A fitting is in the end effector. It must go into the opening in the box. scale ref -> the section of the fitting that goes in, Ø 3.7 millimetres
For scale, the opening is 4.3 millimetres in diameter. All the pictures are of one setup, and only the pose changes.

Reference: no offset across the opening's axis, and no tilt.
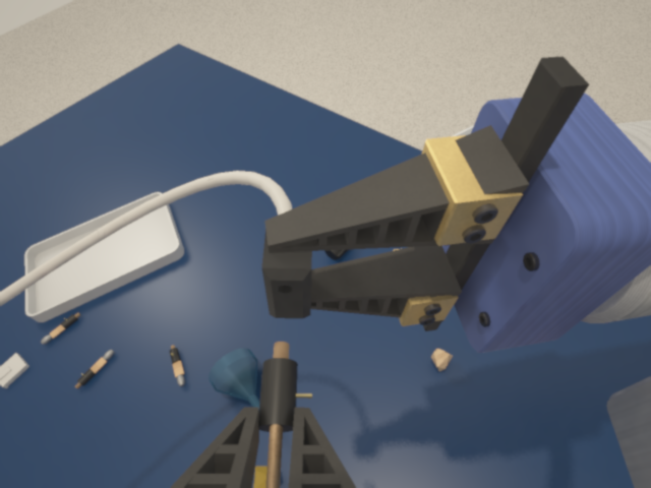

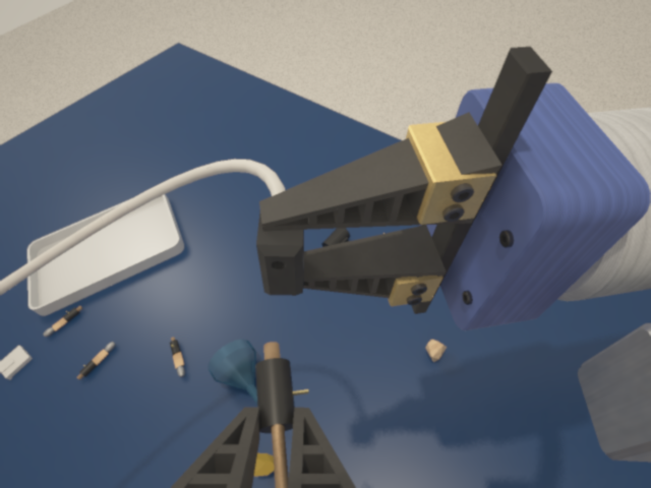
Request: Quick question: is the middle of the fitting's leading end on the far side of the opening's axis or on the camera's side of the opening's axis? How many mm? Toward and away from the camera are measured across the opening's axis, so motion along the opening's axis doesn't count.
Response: 3 mm to the camera's side
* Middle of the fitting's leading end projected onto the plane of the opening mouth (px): (278, 259)
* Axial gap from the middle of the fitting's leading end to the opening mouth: 25 mm

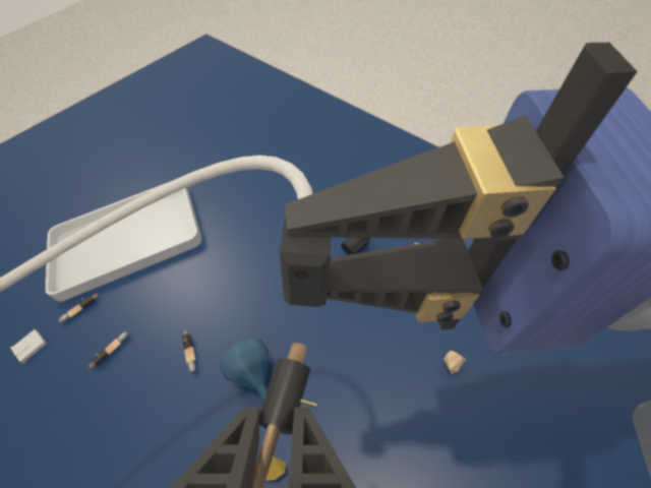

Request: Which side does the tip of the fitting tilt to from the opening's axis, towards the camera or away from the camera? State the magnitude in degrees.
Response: 2.2° towards

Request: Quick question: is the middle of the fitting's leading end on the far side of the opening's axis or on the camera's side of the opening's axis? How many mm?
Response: 4 mm to the far side
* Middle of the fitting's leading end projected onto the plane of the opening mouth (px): (306, 282)
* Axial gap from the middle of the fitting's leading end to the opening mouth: 18 mm

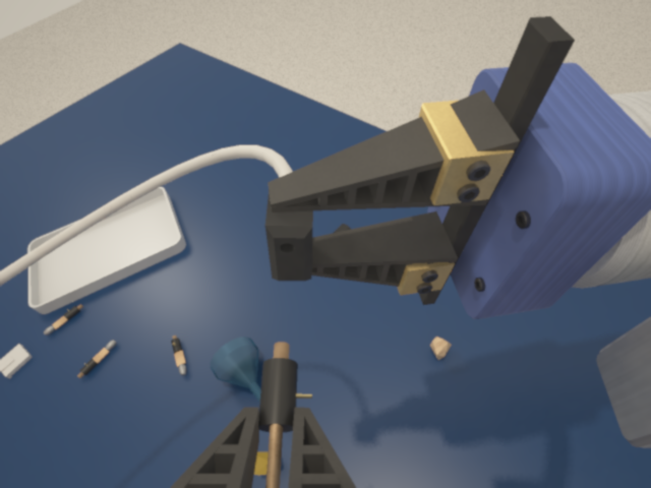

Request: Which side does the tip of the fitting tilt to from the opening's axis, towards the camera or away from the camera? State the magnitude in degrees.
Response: 0.5° away

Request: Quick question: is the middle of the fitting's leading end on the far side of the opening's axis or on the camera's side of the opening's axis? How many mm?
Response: 3 mm to the far side
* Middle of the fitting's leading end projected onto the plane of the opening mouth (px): (287, 254)
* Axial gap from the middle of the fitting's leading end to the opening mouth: 27 mm

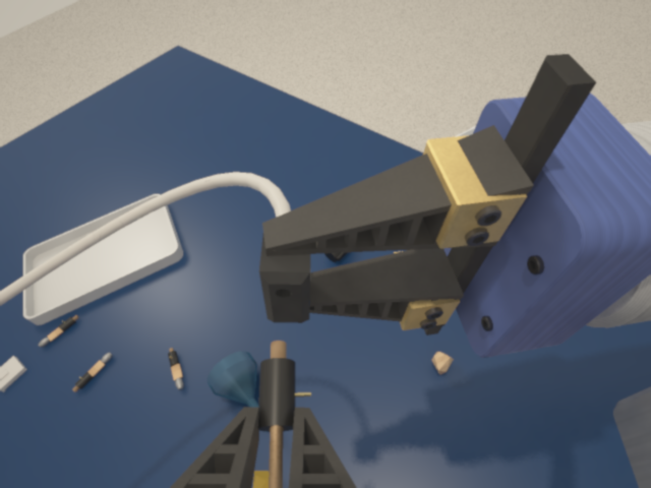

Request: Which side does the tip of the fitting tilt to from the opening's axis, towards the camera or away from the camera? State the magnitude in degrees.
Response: 2.7° towards

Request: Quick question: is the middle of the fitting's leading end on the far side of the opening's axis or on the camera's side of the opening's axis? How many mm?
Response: 1 mm to the far side
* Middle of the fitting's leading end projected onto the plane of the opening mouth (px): (281, 295)
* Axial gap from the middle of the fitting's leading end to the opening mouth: 13 mm

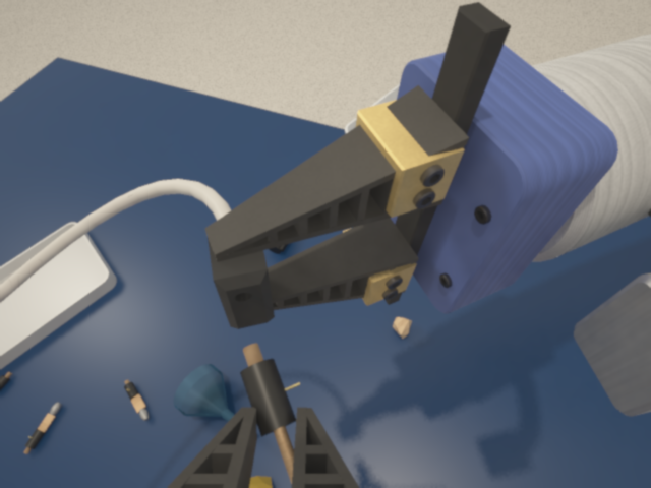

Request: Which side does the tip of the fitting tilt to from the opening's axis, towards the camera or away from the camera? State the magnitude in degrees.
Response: 8.8° towards

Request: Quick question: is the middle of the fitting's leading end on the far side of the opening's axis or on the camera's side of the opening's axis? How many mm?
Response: 3 mm to the far side
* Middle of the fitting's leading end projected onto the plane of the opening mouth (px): (242, 302)
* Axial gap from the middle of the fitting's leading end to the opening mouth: 12 mm

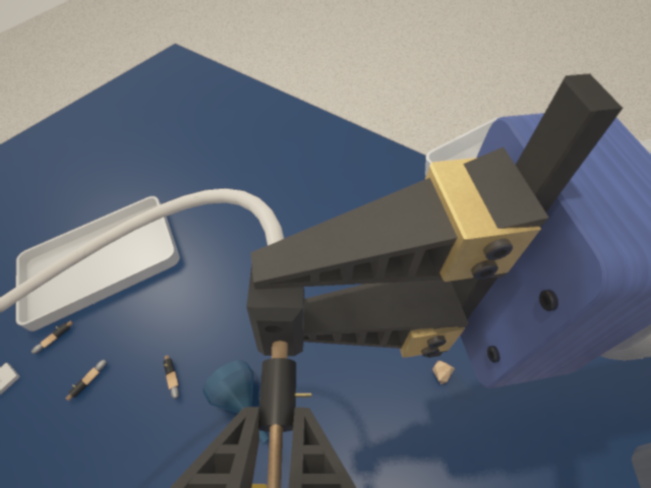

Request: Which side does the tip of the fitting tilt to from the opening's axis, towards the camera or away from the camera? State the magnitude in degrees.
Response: 0.5° towards

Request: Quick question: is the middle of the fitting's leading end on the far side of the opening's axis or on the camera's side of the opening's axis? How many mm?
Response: 4 mm to the far side
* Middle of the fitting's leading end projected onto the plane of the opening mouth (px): (280, 336)
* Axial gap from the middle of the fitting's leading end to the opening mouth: 2 mm

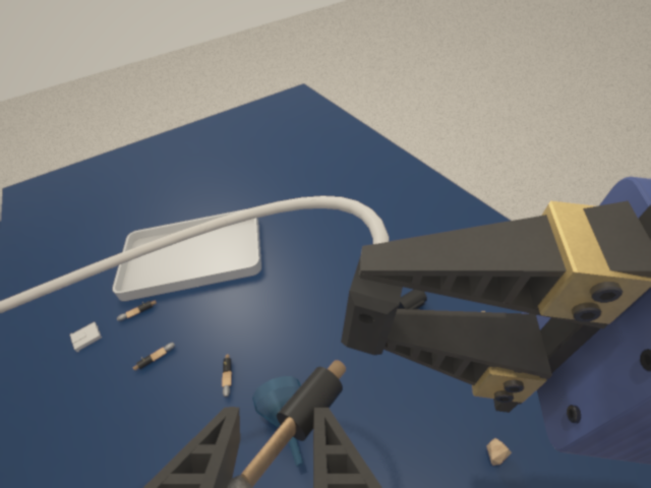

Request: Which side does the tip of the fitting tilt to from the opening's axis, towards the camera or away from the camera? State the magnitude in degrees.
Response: 6.2° away

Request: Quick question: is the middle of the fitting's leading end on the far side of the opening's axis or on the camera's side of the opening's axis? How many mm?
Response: 4 mm to the far side
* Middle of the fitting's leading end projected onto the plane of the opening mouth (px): (352, 322)
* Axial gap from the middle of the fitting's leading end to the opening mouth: 13 mm
